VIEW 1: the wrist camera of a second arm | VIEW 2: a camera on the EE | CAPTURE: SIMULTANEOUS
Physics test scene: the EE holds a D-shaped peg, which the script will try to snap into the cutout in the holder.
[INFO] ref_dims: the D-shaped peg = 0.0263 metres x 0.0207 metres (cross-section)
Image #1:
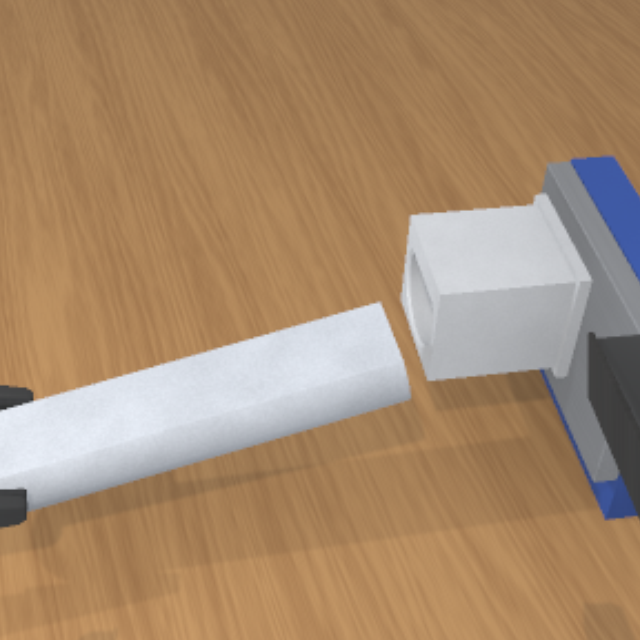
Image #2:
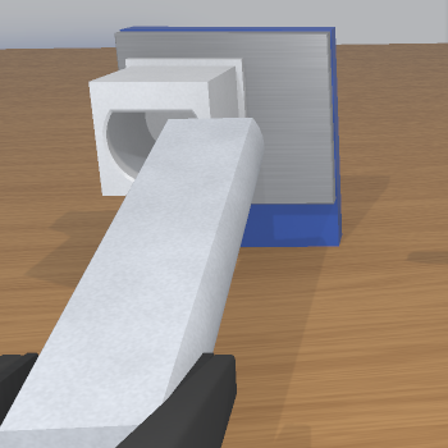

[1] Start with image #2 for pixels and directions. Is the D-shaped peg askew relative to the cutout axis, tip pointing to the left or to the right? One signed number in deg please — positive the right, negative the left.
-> -3

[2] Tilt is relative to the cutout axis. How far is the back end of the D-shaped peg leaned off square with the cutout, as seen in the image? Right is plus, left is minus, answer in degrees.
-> 3°

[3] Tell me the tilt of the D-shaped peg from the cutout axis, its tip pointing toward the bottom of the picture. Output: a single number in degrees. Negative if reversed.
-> -12

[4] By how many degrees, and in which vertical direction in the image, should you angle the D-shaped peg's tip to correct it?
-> 12° down

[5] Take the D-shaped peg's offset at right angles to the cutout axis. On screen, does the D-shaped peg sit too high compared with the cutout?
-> Yes

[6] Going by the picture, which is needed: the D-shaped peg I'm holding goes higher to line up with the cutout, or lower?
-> lower

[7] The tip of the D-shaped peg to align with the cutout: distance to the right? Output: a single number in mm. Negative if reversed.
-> -19.2
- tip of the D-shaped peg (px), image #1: (395, 349)
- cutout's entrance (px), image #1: (419, 297)
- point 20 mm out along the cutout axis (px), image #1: (346, 304)
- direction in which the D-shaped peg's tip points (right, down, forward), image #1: [0.96, -0.27, 0.07]
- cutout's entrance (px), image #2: (154, 139)
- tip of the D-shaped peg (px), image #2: (213, 144)
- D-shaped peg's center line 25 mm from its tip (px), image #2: (197, 187)
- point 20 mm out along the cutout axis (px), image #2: (130, 155)
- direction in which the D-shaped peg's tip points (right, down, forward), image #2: [-0.08, -0.48, 0.87]
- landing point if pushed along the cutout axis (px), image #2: (223, 136)
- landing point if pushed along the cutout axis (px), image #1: (437, 345)

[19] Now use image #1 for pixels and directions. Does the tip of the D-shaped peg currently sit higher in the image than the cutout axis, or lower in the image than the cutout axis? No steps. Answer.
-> lower

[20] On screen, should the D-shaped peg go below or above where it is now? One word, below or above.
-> above
